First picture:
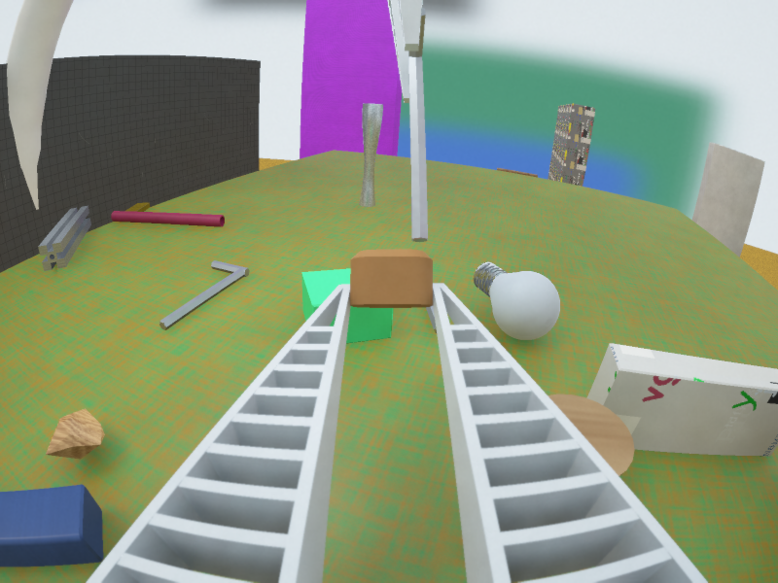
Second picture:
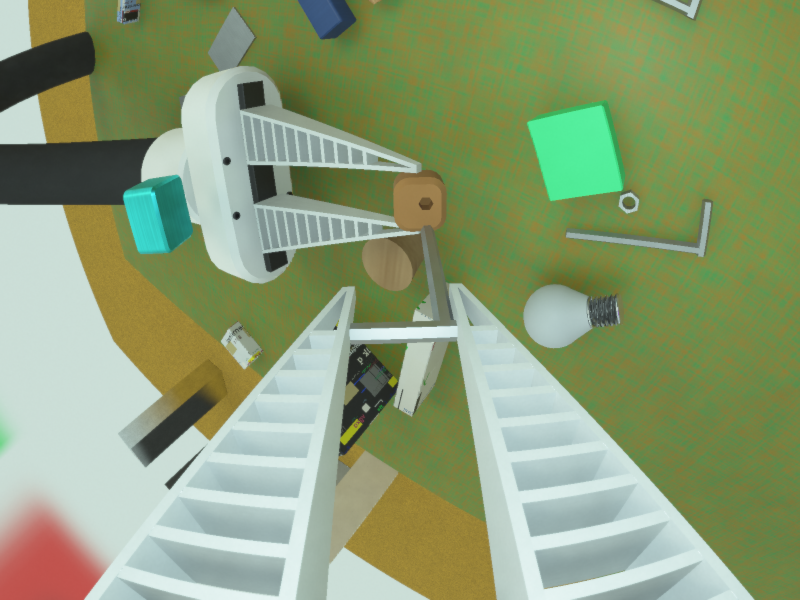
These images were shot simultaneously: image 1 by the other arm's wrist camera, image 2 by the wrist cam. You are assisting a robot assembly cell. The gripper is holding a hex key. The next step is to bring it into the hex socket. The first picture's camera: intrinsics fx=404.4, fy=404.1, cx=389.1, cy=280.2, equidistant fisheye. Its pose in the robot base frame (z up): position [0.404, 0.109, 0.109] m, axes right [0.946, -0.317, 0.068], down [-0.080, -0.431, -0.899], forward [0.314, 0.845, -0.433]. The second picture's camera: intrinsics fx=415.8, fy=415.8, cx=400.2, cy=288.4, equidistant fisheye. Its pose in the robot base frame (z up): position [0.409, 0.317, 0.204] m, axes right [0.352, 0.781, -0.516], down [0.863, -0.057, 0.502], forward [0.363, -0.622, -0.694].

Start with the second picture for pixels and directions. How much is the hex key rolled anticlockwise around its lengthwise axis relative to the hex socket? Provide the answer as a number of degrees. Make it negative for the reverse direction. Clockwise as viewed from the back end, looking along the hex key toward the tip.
0

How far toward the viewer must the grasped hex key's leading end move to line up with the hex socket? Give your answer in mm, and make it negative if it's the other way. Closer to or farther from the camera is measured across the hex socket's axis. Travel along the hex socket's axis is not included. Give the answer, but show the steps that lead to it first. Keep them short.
The second picture: tip at [427, 230], hex socket at [425, 203]
The first picture: tip at [419, 240], hex socket at [387, 256]
Let g be the gap along the axis, d the offset away from the second picture's camera, and s the offset to the right in the second picture
s ≈ -1.7 mm
In the second picture it looks 11.1 mm out along the axis: 0.31 g + 0.95 d + 0.01 s = 11.1
In the first picture it looks 5.0 mm out along the axis: 0.99 g - 0.03 d - 0.17 s = 5.0
Solving: g = 5.1 mm, d = 10.0 mm
Final answer: 10.0

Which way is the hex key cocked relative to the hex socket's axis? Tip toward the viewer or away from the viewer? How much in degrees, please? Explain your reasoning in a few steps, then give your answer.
If it were straight, the hex key would be seen about 22° from end-on
It's seen about 22° from end-on
Its back end leans 22 - 22 = 0°
Final answer: 0 degrees

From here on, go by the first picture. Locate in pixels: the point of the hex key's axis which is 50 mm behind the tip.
[416, 104]

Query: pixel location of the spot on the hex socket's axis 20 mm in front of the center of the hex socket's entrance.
[387, 195]

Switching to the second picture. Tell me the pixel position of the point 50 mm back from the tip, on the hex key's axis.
[438, 289]

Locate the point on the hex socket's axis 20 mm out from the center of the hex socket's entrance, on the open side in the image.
[429, 220]

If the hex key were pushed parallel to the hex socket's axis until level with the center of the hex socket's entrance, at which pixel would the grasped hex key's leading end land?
[426, 226]

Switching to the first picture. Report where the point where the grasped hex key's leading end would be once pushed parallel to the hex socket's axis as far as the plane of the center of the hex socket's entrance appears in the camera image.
[419, 256]

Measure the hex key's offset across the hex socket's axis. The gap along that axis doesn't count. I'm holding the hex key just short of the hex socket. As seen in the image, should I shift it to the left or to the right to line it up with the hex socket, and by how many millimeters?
To the left, 10.2 mm

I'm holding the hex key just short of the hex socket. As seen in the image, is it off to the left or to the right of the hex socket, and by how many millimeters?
To the right, 10.2 mm

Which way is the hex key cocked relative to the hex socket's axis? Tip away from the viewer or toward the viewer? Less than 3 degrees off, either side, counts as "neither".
neither
